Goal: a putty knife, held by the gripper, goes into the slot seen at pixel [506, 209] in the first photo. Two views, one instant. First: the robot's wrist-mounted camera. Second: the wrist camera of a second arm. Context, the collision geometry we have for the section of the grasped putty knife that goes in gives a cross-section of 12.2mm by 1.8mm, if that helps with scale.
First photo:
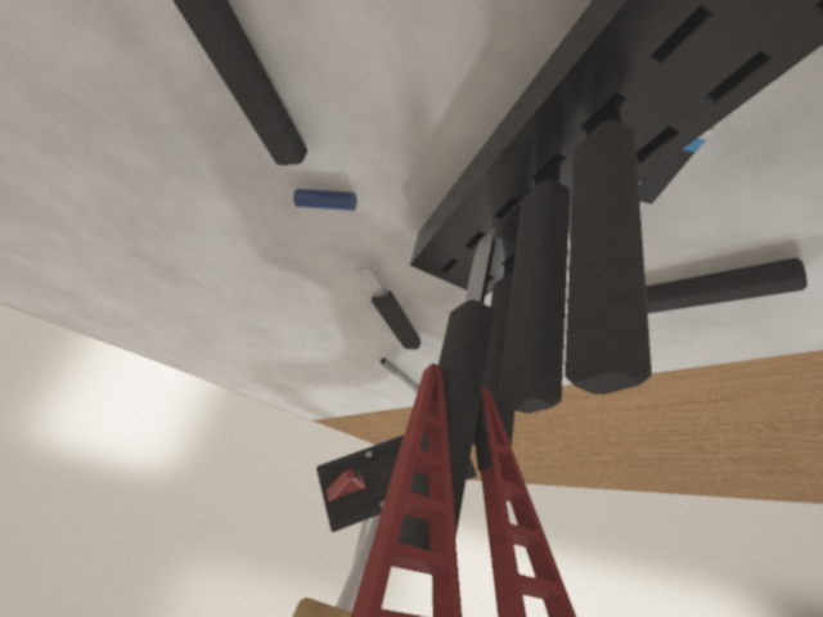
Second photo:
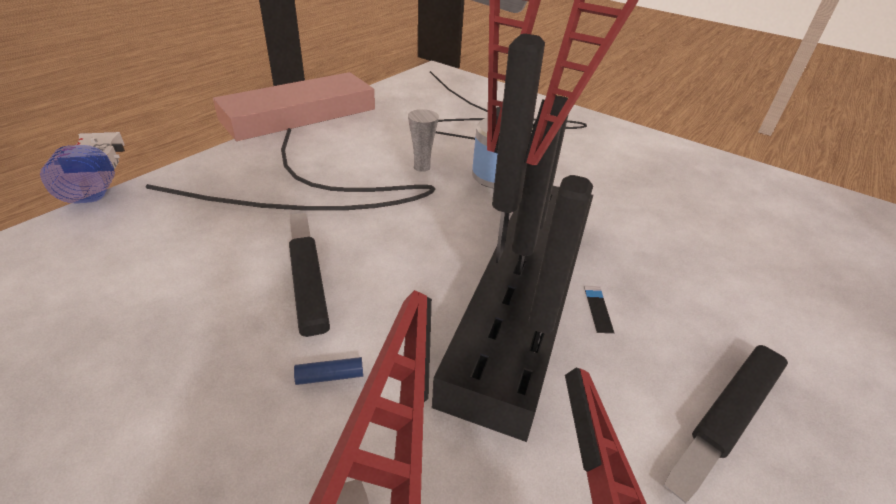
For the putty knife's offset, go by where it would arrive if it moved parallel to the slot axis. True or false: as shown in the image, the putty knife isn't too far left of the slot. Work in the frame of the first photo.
False

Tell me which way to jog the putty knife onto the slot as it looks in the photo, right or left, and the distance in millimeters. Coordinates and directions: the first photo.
Right, 6.1 millimeters

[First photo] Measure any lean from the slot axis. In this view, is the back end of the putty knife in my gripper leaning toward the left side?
Yes

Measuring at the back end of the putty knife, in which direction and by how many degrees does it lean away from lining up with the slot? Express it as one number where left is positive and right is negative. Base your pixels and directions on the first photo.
+2°

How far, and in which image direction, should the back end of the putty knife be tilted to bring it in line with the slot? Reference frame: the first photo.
2° to the right

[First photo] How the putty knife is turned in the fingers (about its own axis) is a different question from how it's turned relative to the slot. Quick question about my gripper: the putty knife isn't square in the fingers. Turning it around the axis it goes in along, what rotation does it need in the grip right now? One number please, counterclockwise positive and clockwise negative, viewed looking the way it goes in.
-9°

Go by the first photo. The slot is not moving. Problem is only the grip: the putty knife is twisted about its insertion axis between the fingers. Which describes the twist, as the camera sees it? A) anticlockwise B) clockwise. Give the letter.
A

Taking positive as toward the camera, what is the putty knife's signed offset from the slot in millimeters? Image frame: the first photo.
+7.6 mm

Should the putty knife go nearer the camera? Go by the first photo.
No
